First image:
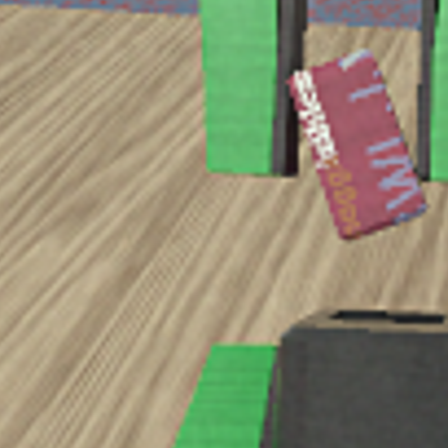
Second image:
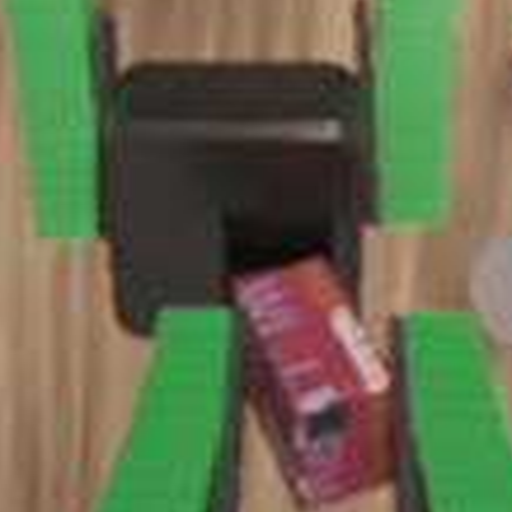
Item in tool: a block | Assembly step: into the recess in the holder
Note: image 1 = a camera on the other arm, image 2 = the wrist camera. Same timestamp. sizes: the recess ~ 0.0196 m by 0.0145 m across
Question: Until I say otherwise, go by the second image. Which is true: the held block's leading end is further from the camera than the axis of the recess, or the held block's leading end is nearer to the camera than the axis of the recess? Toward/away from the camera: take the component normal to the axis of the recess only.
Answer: Nearer

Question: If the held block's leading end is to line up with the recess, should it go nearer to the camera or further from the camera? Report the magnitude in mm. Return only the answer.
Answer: 2 mm further

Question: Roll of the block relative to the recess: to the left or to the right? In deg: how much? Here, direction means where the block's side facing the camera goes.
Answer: 1.2° left

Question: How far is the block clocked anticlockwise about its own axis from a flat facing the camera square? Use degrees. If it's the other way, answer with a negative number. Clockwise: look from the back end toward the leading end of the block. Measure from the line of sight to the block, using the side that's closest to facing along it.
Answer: -18.9

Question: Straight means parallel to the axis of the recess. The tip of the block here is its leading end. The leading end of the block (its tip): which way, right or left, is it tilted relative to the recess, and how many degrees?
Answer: Left, 21.6°

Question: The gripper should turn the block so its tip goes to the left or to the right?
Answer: So the tip goes to the right.
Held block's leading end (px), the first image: [387, 227]
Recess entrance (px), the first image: [389, 316]
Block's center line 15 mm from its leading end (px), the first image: [350, 117]
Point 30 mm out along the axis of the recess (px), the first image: [398, 83]
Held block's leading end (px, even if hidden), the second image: [279, 318]
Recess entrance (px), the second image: [278, 270]
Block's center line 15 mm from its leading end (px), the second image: [324, 405]
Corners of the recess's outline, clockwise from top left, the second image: [221, 210], [333, 211], [332, 327], [225, 326]
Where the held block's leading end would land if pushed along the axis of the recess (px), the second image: [281, 257]
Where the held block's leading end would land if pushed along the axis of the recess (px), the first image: [384, 317]
